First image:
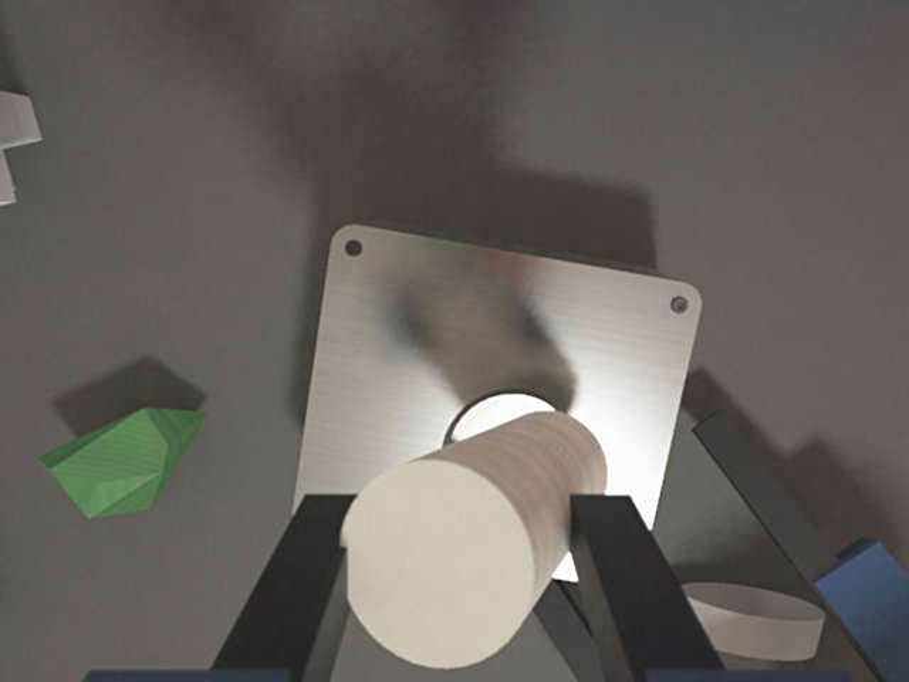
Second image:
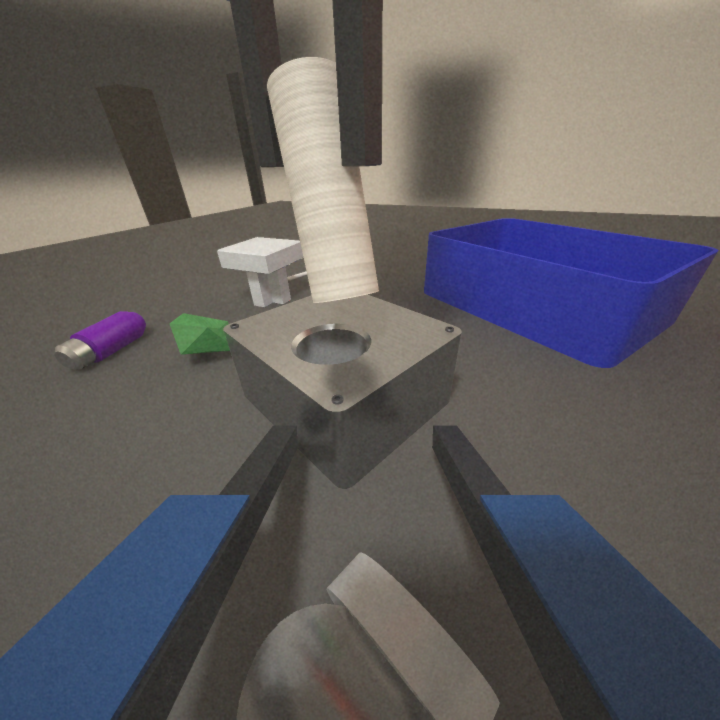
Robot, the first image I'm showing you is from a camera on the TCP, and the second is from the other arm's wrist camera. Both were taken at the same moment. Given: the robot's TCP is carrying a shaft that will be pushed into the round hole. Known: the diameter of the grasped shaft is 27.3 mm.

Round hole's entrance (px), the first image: (512, 459)
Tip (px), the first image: (546, 471)
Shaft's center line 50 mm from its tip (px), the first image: (482, 523)
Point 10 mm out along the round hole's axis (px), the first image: (514, 473)
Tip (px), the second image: (346, 296)
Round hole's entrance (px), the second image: (331, 341)
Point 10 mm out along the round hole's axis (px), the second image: (329, 321)
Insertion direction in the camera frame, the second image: [0.02, 0.83, 0.56]
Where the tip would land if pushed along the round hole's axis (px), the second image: (349, 341)
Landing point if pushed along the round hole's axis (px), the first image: (538, 441)

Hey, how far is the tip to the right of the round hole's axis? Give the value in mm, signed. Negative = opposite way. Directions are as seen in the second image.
7.8

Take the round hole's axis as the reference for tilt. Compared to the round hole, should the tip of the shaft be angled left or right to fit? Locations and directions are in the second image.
Left.

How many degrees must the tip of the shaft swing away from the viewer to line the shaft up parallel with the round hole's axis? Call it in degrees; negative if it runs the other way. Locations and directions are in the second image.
19
